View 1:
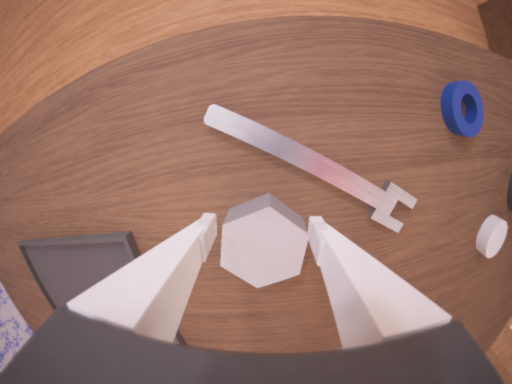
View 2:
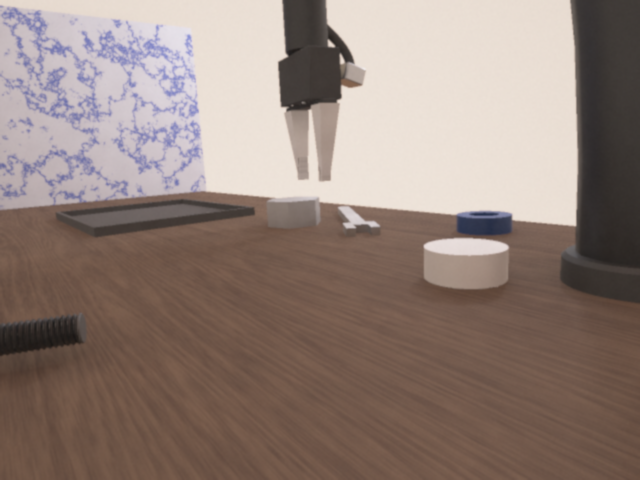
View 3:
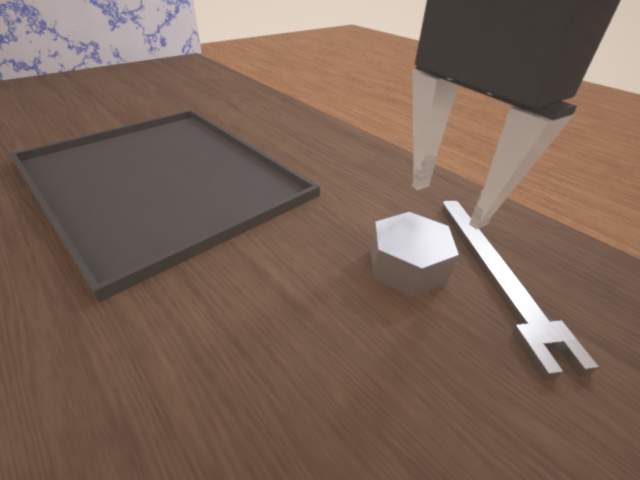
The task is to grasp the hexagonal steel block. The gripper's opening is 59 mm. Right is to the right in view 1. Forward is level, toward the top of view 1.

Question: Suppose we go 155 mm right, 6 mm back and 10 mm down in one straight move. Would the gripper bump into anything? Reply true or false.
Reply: false
